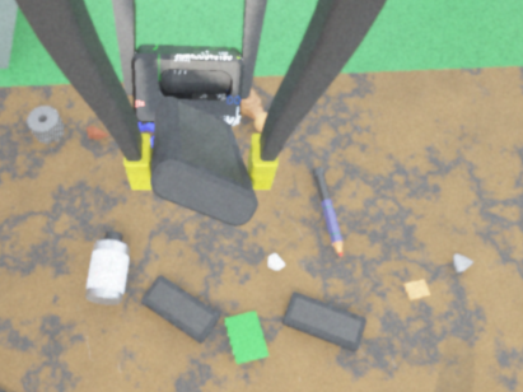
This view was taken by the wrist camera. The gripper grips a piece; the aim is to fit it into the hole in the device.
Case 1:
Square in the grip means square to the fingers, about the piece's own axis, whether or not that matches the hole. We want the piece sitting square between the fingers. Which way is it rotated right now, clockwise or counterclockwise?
Right now it's rotated clockwise, by 25°.
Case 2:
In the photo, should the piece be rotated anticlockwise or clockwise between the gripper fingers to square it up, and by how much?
It should be rotated 25° anticlockwise between the fingers.
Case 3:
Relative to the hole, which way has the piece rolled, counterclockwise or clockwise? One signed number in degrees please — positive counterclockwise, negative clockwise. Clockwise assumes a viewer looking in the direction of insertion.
-23
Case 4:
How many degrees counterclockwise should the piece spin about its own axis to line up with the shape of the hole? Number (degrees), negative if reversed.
+23
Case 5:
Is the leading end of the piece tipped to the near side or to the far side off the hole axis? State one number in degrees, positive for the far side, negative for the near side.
+2
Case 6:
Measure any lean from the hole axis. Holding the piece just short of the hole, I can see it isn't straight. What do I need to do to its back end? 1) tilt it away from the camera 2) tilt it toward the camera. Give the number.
1
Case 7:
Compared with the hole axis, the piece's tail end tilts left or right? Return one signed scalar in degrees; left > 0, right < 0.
-3
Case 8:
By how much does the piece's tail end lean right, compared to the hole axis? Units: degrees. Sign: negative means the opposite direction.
+3
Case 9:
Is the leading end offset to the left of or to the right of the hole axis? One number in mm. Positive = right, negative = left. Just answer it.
-0.1
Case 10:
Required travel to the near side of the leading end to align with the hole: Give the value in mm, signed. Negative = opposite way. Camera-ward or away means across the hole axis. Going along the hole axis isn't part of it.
+5.7
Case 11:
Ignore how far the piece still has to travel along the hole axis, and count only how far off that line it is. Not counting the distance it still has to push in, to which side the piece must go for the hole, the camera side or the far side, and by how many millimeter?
To the camera side, 5.7 mm.
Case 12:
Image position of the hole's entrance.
(195, 85)
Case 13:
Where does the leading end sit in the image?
(193, 122)
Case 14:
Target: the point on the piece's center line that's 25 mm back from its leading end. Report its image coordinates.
(197, 142)
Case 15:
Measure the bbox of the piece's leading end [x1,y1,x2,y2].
[158, 99, 228, 143]
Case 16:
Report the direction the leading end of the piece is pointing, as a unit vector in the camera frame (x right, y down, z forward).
[-0.06, -0.53, 0.84]
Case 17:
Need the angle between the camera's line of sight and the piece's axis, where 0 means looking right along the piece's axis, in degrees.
18 degrees
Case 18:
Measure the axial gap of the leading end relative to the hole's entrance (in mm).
35.2 mm
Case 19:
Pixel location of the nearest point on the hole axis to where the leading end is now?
(194, 109)
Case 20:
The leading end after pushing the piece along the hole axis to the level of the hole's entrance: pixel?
(194, 97)
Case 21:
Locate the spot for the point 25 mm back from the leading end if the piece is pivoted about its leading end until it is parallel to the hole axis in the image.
(193, 144)
